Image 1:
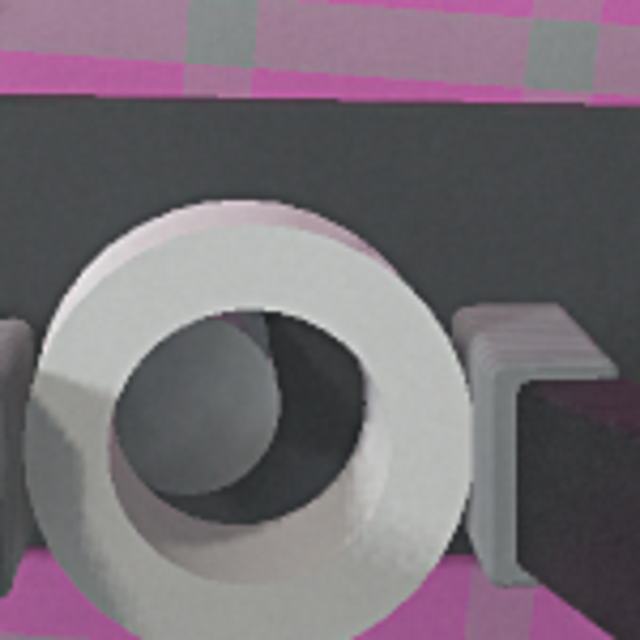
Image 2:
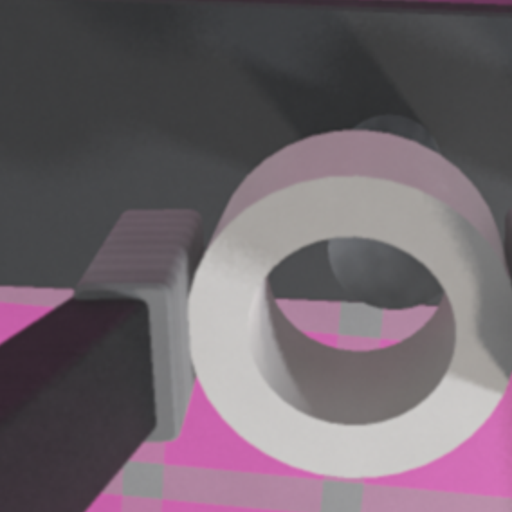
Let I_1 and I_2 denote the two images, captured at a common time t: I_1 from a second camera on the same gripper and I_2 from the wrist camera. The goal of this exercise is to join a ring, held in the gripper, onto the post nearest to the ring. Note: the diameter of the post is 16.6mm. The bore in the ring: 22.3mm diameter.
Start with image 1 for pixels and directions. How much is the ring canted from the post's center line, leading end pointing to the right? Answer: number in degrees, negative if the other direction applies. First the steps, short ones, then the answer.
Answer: Leading end at (238, 402)
10 mm back along its center line: (244, 428)
If it were straight, that would be at (241, 429)
The difference has a component of 3.0 px to the right
At about 12.16 px/mm, that's 3.0 / 12.16 = 0.2 mm
Its tail end leans asin(0.2 / 10) = 1° that way, so its leading end points to the left
Answer: -1
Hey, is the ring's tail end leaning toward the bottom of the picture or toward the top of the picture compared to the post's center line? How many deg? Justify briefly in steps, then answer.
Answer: Leading end at (238, 402)
10 mm back along its center line: (244, 428)
If it were straight, that would be at (241, 429)
The difference has a component of 1.3 px toward the top of the picture
At about 11.82 px/mm, that's 1.3 / 11.82 = 0.1 mm
Its tail end leans asin(0.1 / 10) = 1° that way, so its leading end points toward the bottom of the picture
Answer: up, 1°
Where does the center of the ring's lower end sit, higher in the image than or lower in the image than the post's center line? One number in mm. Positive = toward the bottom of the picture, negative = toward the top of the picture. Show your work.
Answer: Leading end at (238, 402), post at (186, 405)
Gap along the axis ≈ 3.8 mm
Pushed straight on, it lands at (237, 392)
Its miss has a component of 12.2 px toward the top of the picture
Scale that way ≈ 10.92 px/mm
Offset = 12.2 / 10.92 = 1.1 mm
Answer: -1.1
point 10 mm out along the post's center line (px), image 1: (186, 431)
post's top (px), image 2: (394, 249)
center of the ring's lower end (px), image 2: (357, 268)
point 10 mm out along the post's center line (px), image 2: (396, 281)
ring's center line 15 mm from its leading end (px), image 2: (352, 323)
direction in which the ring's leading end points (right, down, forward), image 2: [0.06, -0.29, 0.95]
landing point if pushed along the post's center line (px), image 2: (357, 256)
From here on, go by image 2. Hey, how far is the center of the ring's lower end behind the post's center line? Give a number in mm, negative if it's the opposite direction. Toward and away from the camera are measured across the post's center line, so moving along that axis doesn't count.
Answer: 0.9
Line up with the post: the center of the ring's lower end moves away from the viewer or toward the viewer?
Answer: toward
